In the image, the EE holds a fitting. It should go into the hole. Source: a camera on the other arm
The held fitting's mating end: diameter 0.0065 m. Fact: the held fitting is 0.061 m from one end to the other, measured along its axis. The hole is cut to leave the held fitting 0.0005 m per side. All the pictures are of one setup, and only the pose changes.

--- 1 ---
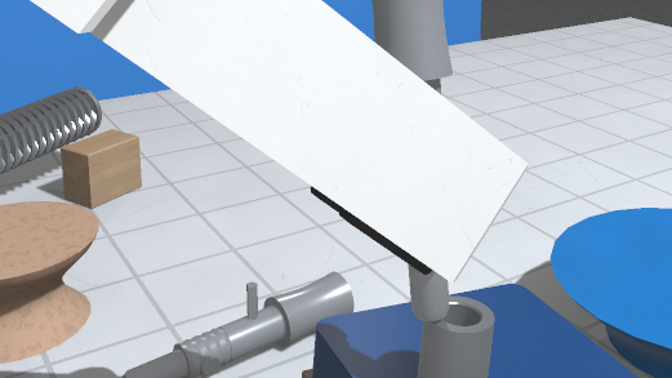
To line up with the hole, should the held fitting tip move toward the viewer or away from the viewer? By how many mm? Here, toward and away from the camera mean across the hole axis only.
away, 3 mm
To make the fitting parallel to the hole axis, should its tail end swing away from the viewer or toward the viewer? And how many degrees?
toward, 5°
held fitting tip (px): (431, 314)

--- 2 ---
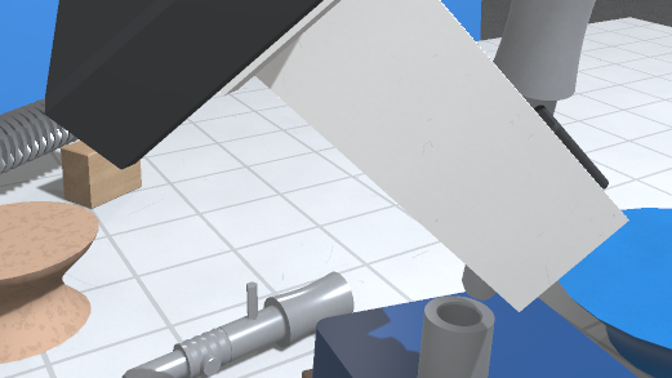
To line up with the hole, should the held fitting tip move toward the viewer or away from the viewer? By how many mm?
toward, 1 mm
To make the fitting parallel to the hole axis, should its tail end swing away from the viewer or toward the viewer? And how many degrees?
away, 12°
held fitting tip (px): (478, 289)

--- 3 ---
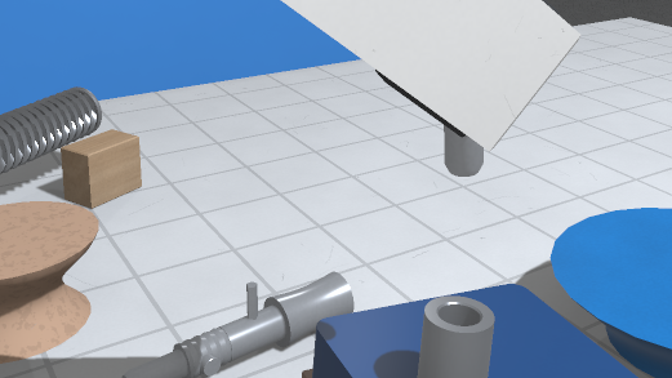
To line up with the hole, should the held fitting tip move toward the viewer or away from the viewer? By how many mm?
away, 1 mm
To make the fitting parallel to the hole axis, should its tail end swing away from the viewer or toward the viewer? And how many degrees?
away, 8°
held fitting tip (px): (463, 169)

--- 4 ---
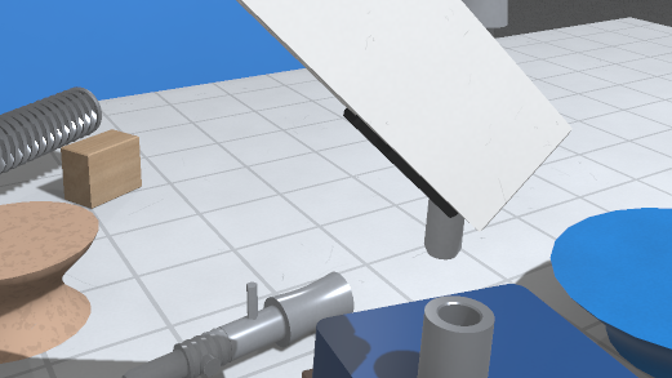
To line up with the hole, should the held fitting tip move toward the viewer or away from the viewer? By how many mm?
toward, 1 mm
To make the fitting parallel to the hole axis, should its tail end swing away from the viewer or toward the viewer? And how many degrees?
0°
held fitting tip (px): (441, 252)

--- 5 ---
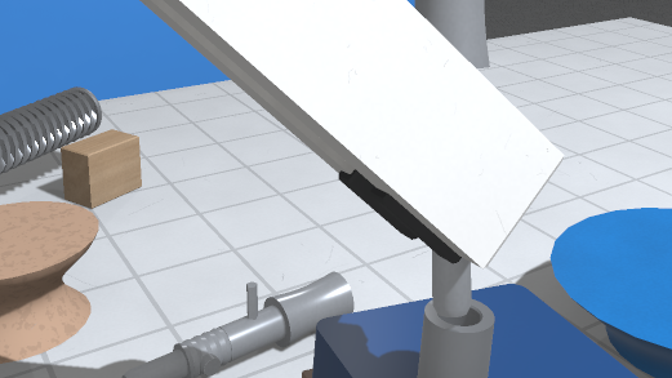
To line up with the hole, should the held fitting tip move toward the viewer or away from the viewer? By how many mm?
away, 5 mm
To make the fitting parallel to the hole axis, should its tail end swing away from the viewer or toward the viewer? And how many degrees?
toward, 10°
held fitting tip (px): (451, 312)
